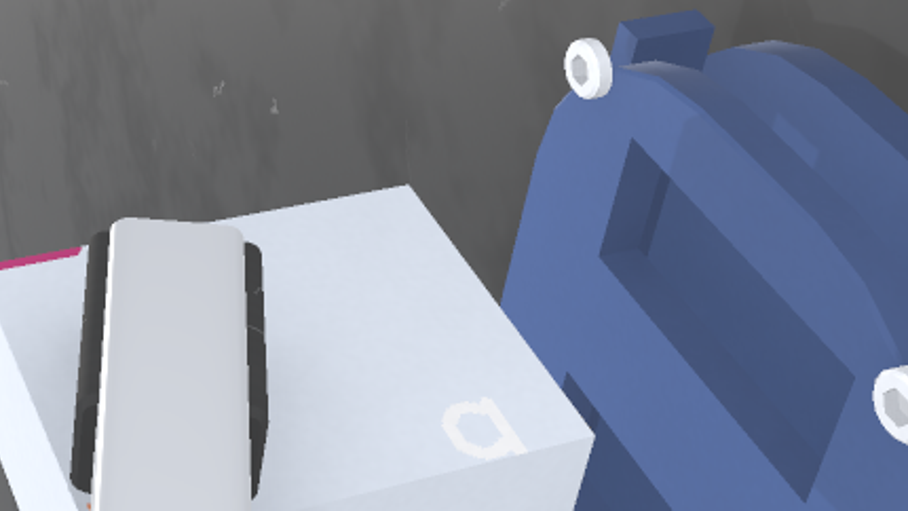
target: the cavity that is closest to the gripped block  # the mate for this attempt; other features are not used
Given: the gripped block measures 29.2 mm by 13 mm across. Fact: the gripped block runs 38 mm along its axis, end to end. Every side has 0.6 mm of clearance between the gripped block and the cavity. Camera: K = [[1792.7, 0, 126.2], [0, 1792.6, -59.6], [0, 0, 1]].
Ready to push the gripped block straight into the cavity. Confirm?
Yes. It's lined up and straight, so slide it straight in.

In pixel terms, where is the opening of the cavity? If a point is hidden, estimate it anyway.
(713, 310)

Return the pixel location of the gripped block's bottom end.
(480, 359)

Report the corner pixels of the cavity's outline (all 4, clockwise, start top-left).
(631, 136), (855, 376), (805, 504), (598, 256)

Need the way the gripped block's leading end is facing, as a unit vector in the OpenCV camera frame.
[0.94, -0.12, 0.32]

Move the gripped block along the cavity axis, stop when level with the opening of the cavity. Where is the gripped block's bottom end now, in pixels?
(715, 305)
